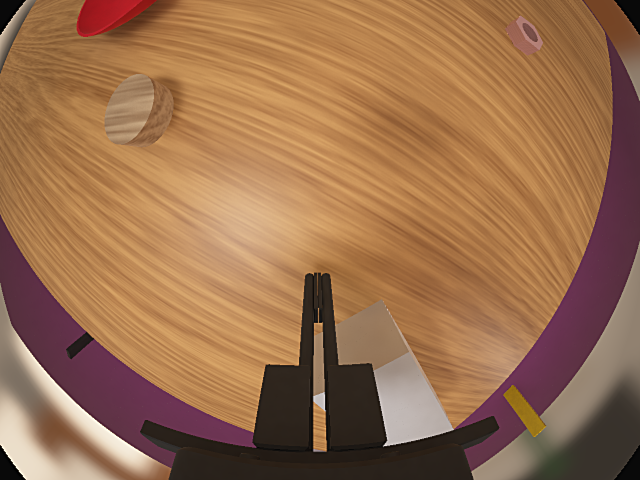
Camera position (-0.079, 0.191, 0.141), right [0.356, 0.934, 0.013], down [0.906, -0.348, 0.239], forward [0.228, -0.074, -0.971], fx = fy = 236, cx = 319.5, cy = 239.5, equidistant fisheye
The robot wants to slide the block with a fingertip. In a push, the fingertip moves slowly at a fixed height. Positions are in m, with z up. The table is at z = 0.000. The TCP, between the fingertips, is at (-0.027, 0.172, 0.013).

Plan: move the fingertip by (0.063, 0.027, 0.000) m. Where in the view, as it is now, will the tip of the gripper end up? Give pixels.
(387, 341)

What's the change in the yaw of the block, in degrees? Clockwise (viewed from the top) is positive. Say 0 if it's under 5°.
9
